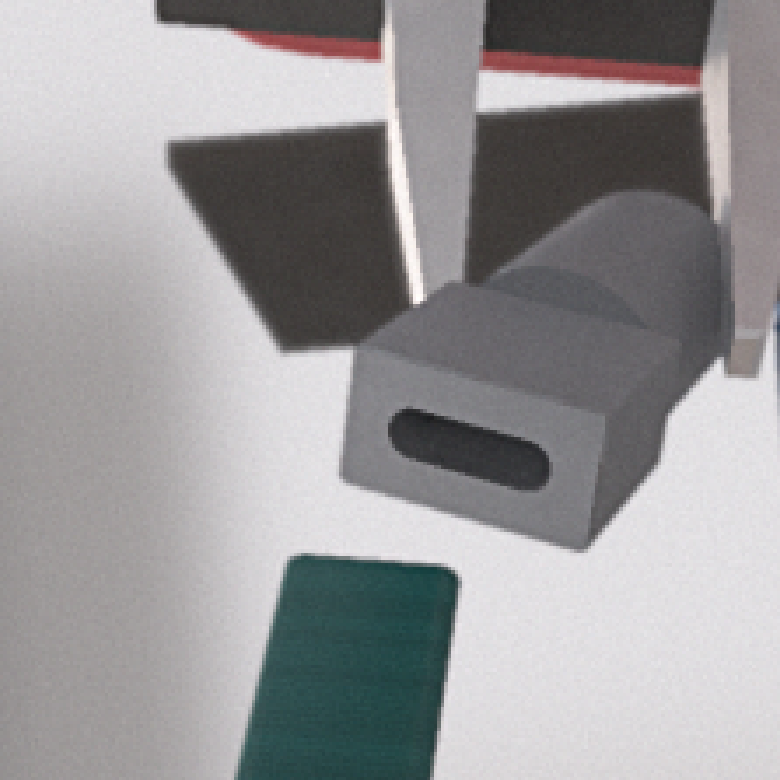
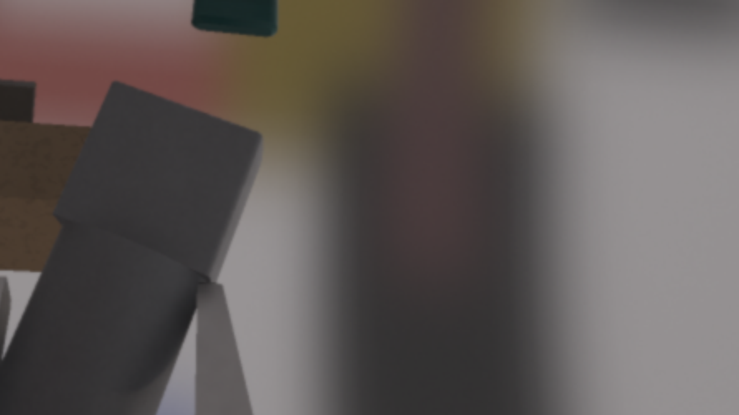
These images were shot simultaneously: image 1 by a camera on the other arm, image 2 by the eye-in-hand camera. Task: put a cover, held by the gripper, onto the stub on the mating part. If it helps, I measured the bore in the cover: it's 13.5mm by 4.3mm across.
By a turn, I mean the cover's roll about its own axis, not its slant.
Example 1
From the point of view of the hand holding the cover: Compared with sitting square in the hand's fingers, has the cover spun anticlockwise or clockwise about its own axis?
anticlockwise

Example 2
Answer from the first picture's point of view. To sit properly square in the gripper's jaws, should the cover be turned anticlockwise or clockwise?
anticlockwise
